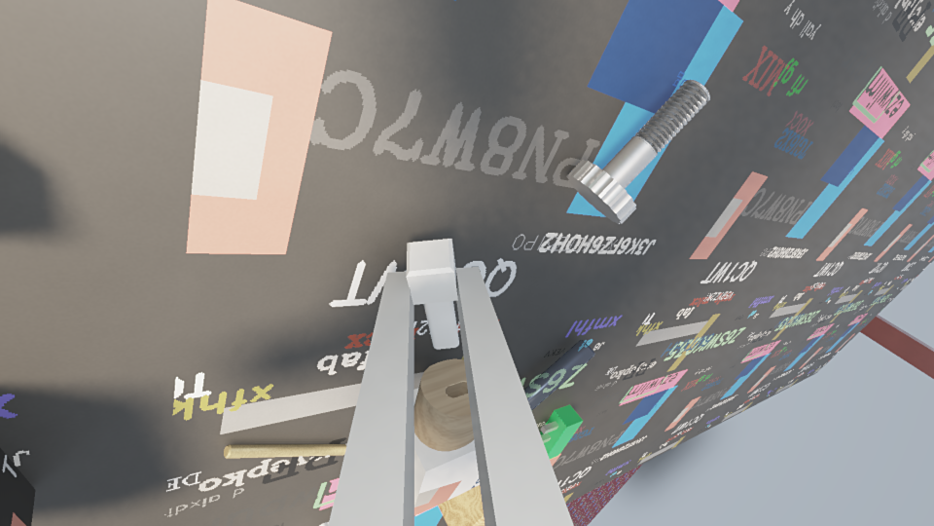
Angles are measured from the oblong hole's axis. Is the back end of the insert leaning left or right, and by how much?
Left, 14°

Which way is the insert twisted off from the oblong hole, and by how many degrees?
Clockwise, 26°

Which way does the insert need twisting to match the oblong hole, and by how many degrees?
Counterclockwise, 26°

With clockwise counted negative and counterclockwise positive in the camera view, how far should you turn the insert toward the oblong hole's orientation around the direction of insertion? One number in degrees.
+26°

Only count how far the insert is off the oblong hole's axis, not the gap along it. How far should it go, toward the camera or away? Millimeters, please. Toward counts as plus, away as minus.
+4 mm

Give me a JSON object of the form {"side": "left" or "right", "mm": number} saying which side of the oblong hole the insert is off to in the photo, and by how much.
{"side": "left", "mm": 9}

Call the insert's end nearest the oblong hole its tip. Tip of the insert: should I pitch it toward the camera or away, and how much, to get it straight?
Toward, 17°
